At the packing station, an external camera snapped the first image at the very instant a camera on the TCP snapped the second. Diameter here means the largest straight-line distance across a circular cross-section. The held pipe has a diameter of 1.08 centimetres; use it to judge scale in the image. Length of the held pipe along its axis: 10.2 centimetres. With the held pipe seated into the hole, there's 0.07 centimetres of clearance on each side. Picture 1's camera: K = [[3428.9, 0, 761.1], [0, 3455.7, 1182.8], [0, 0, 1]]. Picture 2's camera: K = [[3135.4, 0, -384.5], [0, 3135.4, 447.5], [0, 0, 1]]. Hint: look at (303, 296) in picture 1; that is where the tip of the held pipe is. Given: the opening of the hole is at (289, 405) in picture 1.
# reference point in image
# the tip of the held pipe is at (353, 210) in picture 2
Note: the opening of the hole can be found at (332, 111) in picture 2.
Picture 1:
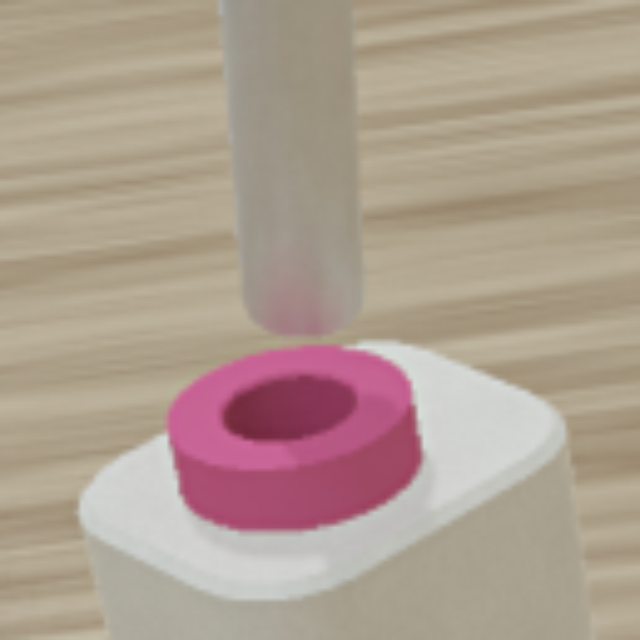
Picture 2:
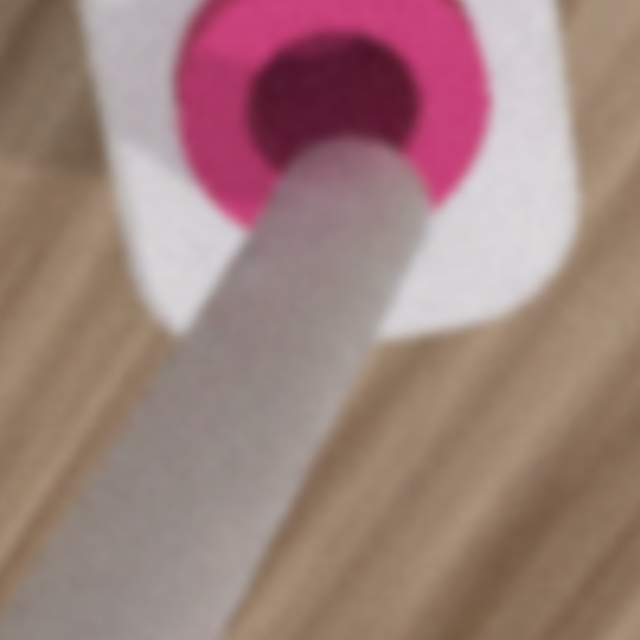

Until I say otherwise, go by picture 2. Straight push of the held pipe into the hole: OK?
Not yet. Swing the held pipe's back end 16.1° right and 5.7° to the far side, pivoting on its leading end. Move the held pipe 3.9 mm to the near side. Then push it straight in.
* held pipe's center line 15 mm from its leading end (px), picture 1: (295, 158)
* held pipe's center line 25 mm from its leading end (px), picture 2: (269, 355)
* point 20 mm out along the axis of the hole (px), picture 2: (356, 227)
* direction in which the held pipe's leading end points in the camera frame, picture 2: [0.40, -0.43, 0.81]
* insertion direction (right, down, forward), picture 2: [0.12, -0.48, 0.87]
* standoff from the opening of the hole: 8.9 mm
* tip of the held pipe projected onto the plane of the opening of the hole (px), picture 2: (343, 159)
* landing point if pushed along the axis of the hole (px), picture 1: (320, 387)

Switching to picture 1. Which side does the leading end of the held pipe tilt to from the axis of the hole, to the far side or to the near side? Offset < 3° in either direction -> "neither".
far side

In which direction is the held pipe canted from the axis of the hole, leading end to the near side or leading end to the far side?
far side
